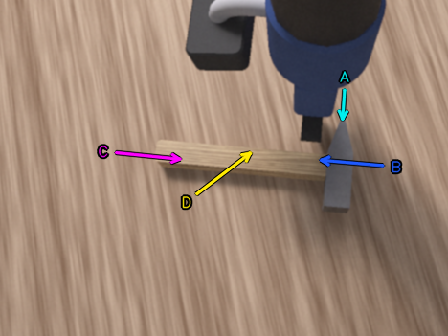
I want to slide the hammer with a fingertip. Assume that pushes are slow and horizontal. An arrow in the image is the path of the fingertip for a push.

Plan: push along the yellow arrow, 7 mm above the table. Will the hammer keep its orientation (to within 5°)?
No
